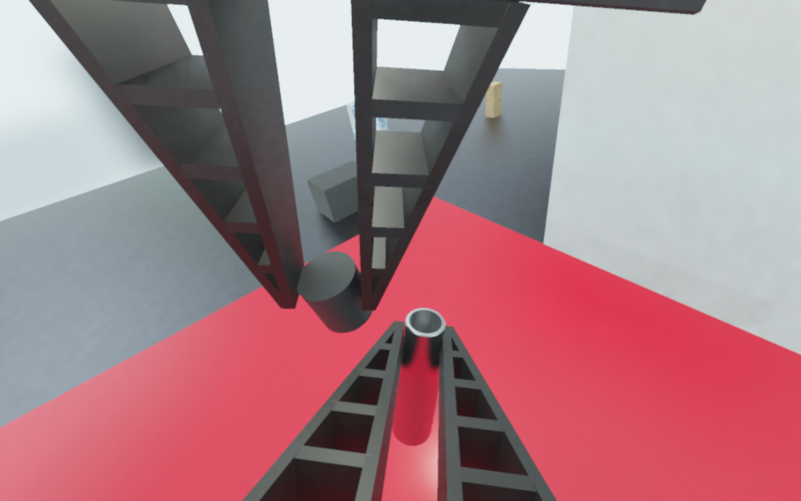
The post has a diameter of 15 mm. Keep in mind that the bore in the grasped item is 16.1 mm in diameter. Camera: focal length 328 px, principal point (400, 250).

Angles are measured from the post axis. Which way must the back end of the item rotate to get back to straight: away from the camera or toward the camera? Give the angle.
Away from the camera, 16°
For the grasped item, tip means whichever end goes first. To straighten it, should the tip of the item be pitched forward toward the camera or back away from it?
The tip should be pitched forward toward the camera.
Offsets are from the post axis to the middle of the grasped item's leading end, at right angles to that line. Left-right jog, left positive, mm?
-29 mm
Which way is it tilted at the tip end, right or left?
right
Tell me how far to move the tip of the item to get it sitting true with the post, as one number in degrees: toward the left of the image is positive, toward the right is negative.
17°
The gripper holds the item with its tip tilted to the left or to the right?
The tip is tilted to the right.
